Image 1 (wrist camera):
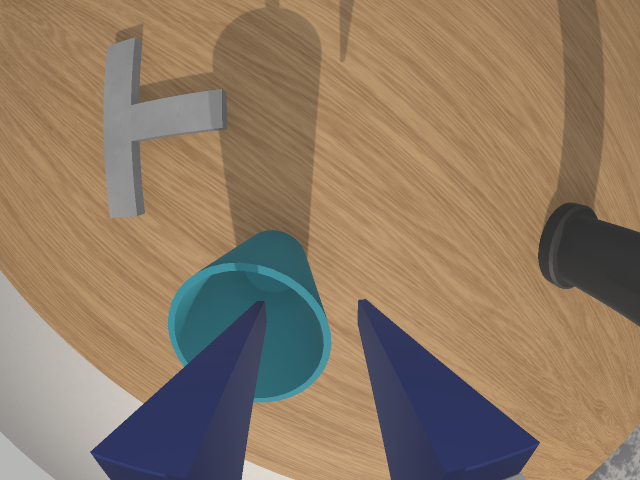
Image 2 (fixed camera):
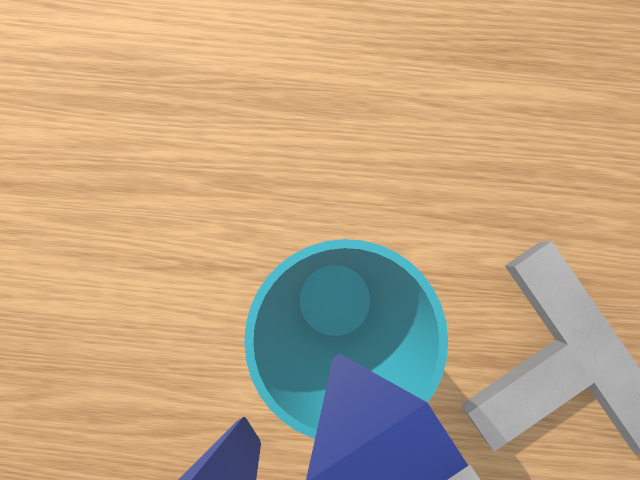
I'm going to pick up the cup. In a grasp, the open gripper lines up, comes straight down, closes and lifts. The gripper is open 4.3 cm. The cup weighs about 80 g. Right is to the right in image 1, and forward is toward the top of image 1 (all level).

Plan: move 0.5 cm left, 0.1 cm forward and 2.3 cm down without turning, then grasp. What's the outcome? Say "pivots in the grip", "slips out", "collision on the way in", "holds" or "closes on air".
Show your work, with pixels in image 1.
Open fingertips: (263, 290) and (342, 289)
Their height above the table: 8.1 cm
Way in: clear.
The fingers overlap it by 3.3 cm from their tips.
Width at the pads: 1.1 cm
Once gripped, the pads press on it about 10° from head-on.
Weight: about 80 g
Center of mass: (263, 291), 3.5 cm horizontally from the middle of where it's gripped
The pads can hold that.
Answer: holds

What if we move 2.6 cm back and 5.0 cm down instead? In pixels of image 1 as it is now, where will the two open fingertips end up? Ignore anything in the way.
(278, 311) and (344, 309)

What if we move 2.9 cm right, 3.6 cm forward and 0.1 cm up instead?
(329, 236) and (425, 235)

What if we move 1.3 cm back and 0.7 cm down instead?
(269, 328) and (354, 326)
